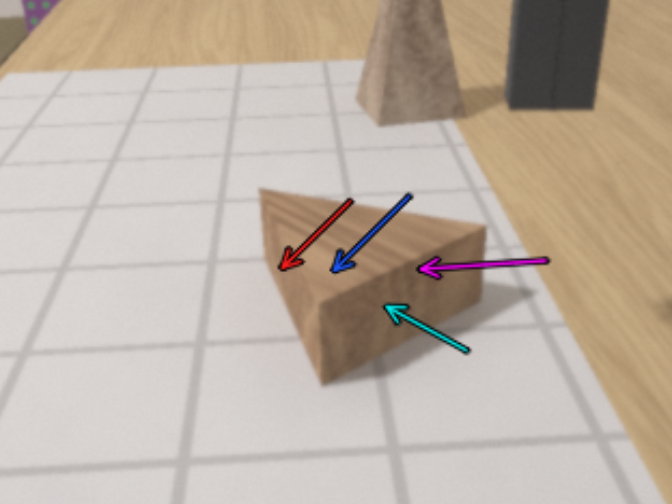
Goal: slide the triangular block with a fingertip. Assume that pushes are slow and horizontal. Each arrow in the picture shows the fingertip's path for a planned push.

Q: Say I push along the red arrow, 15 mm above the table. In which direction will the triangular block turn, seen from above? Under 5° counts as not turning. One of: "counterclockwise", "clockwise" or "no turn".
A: counterclockwise
